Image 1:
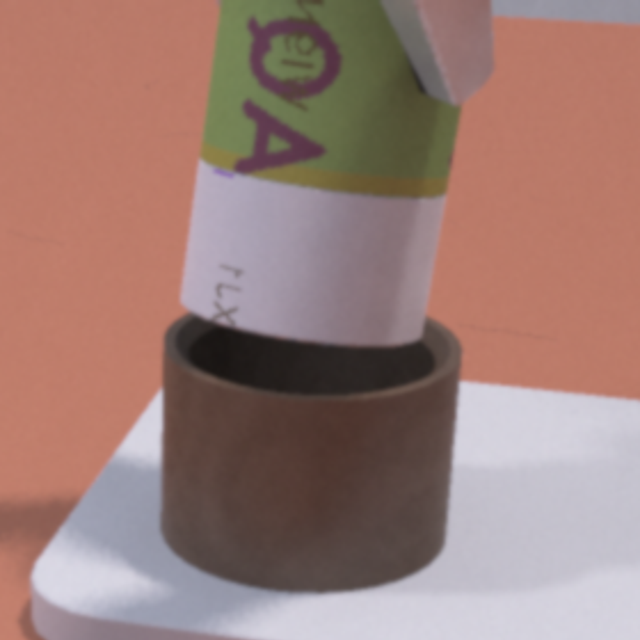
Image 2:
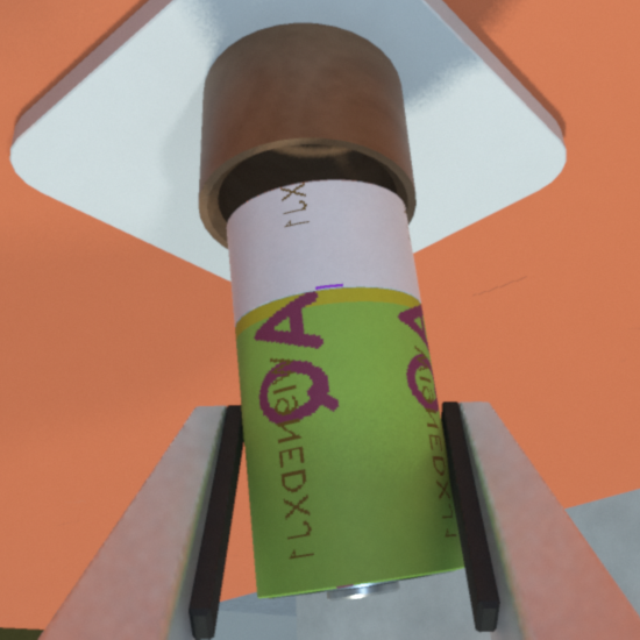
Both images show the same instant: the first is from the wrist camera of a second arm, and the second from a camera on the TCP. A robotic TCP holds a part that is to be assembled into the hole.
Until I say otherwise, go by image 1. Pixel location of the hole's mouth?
[312, 343]
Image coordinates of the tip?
[300, 319]
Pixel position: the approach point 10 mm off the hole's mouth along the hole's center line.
[316, 253]
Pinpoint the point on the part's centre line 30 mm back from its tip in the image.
[345, 29]
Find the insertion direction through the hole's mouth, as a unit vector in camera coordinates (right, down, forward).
[-0.01, 0.88, 0.48]
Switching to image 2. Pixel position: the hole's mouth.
[308, 211]
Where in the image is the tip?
[316, 221]
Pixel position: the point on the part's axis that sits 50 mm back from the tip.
[362, 584]
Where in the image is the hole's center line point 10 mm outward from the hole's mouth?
[311, 268]
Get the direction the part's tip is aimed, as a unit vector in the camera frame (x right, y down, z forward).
[-0.14, -0.93, 0.33]
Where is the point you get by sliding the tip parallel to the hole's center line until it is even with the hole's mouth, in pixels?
[316, 207]
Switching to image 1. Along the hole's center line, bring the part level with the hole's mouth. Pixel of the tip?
[299, 341]
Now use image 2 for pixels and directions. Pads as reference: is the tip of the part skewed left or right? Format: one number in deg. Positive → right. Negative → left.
-7
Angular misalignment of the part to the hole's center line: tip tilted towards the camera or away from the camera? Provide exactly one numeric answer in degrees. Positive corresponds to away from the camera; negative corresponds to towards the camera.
-11
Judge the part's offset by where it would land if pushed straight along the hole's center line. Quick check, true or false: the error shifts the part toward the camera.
True
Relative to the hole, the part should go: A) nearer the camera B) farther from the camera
B
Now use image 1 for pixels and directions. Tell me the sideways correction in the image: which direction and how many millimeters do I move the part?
Right, 1.3 mm
